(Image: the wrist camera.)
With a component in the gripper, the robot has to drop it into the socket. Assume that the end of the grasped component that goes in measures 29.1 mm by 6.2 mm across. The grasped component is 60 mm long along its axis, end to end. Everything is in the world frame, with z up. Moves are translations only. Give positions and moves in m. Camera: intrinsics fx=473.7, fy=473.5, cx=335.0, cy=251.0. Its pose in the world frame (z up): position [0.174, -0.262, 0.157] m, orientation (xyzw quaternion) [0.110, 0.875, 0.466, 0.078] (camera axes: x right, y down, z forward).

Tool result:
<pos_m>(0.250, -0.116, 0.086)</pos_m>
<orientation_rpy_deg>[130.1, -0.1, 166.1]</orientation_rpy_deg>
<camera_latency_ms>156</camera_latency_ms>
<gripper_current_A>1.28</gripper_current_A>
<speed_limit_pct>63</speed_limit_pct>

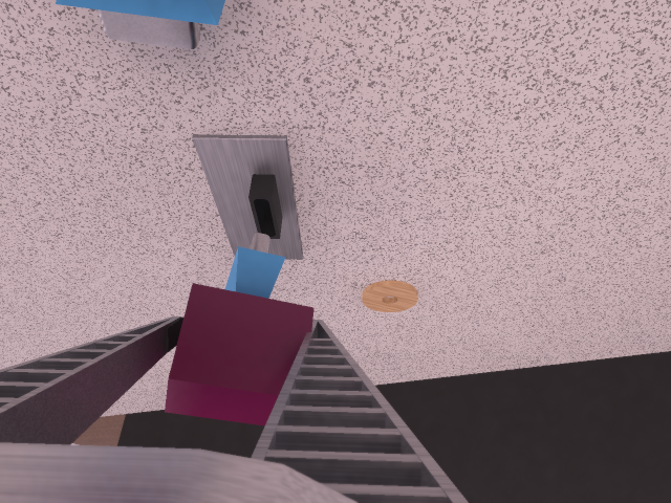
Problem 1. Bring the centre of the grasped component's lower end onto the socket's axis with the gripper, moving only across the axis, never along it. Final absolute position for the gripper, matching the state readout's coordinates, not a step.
(0.262, -0.090, 0.086)

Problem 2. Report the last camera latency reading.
156 ms
